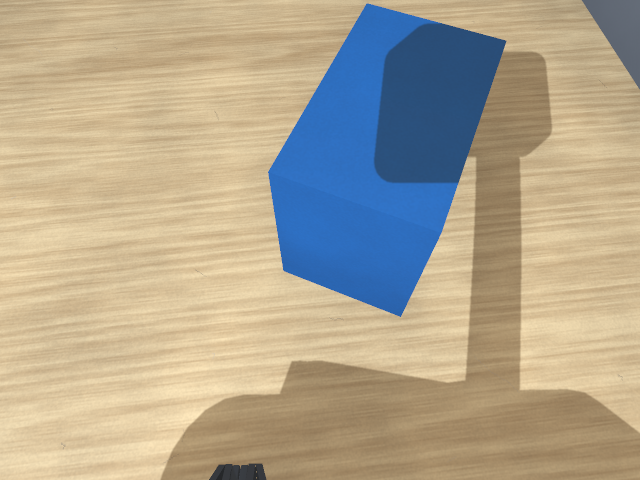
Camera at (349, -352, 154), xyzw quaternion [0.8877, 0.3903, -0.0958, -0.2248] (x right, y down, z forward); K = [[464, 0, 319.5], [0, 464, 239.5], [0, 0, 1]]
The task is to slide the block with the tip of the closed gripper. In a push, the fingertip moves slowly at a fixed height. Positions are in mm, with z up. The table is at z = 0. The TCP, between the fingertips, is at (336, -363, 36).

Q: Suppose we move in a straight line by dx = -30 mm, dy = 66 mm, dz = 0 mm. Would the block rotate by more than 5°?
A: No

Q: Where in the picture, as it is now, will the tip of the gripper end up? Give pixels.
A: (355, 223)

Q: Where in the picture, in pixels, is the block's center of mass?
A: (384, 166)
